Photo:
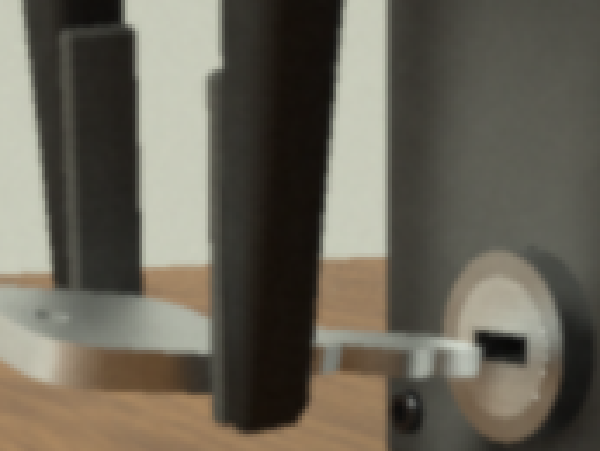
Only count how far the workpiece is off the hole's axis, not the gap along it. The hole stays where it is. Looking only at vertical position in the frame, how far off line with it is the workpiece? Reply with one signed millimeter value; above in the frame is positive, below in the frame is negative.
-1.0 mm
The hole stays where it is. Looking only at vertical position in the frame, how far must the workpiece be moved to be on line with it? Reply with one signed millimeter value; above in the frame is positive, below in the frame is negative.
+1.0 mm
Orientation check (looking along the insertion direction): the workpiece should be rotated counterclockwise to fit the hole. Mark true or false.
True
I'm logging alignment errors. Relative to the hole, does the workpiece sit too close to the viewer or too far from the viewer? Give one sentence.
It sits too far from the viewer.
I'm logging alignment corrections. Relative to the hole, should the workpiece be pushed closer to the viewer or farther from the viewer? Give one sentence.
It should be pushed closer to the viewer.
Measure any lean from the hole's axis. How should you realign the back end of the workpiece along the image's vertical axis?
Tilt it down
